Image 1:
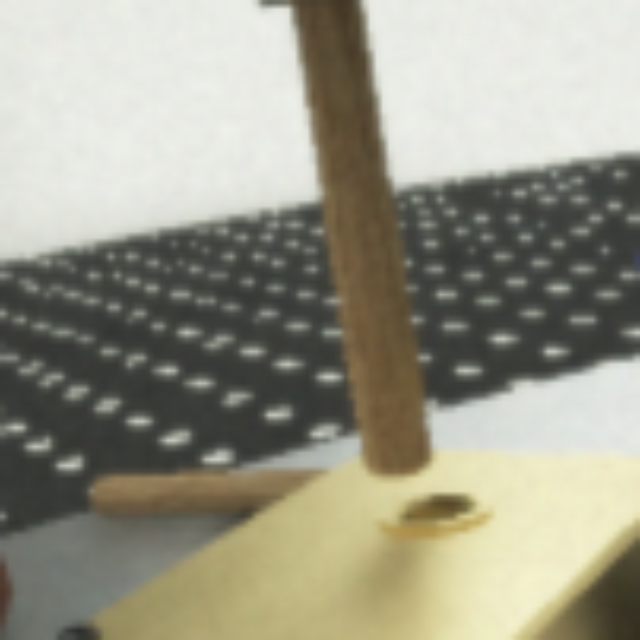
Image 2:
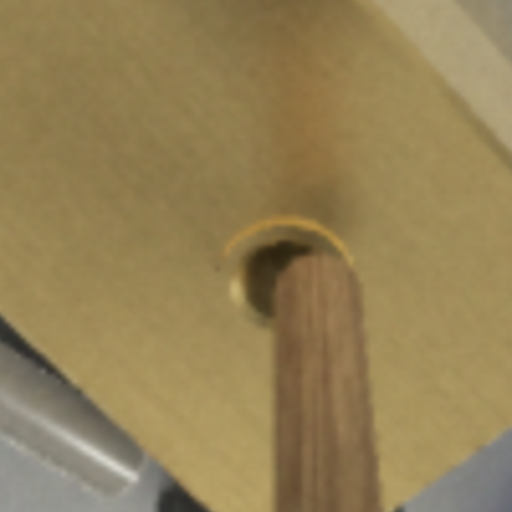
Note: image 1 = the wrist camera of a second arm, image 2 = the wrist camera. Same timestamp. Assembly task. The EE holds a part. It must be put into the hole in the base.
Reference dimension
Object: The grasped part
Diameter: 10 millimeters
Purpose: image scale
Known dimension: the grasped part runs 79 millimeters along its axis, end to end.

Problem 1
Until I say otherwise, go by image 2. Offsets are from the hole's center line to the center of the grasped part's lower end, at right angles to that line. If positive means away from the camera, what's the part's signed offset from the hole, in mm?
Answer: -2.9 mm

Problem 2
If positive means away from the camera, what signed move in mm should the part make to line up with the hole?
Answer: +2.9 mm

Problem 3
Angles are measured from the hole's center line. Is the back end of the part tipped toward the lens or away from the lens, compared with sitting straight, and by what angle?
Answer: Toward the lens, 2°

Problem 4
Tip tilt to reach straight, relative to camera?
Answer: 2° toward the camera.

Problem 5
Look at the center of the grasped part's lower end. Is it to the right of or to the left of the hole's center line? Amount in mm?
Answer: right, 3.8 mm

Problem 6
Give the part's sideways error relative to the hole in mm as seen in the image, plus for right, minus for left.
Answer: +3.8 mm
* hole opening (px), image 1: (434, 508)
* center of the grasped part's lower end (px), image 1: (400, 470)
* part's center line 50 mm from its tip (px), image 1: (346, 125)
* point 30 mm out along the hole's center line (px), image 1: (410, 303)
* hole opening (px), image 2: (285, 285)
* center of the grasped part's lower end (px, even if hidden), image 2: (317, 287)
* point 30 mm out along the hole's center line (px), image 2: (288, 437)
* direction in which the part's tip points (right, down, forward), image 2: [-0.01, -0.31, 0.95]
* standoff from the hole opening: 5.5 mm
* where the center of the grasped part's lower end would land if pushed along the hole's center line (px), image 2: (316, 263)
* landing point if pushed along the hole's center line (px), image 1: (405, 506)
